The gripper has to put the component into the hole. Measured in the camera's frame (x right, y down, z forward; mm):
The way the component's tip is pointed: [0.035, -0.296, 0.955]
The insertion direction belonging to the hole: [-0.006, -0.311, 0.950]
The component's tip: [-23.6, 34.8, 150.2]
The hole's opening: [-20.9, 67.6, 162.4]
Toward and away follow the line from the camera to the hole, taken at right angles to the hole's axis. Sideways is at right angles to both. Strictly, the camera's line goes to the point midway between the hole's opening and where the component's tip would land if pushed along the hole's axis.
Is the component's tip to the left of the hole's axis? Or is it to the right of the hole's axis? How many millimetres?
Left, 10.1 mm
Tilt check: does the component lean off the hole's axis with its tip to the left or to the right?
Right
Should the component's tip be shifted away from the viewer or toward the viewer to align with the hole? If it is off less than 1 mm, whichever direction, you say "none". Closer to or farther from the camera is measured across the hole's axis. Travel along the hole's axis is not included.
Away
